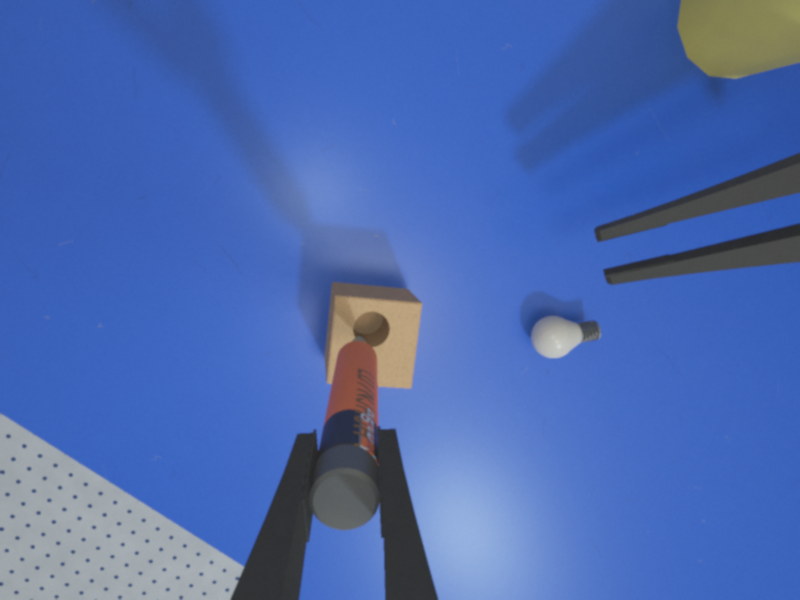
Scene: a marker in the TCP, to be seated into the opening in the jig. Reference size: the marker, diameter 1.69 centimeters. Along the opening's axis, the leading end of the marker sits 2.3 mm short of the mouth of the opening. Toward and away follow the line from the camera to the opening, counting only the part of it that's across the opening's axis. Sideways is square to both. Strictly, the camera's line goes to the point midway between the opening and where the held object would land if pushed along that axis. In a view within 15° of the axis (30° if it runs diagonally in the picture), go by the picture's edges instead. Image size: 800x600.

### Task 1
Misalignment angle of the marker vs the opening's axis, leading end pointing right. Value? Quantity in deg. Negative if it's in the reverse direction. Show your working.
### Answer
Leading end at (359, 336)
50 mm back along its center line: (355, 373)
If it were straight, that would be at (370, 368)
The difference has a component of 15.4 px left
At about 2.58 px/mm, that's 15.4 / 2.58 = 6.0 mm
Its rear end leans asin(6.0 / 50) = 7° that way, so its leading end points right
So: +7
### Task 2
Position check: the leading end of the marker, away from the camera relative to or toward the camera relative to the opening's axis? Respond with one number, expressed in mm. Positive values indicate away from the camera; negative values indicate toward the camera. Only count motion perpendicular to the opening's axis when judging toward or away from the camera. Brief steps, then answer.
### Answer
Leading end at (359, 336), opening at (371, 329)
Gap along the axis ≈ 2.3 mm
Pushed straight in, it lands at (358, 334)
Its miss has a component of 0.1 px away from the camera
Scale that way ≈ 2.0 px/mm
Offset = 0.1 / 2.0 = 0.0 mm
So: 0.0
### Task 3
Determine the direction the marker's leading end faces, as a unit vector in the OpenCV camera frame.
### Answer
[-0.05, -0.23, 0.97]
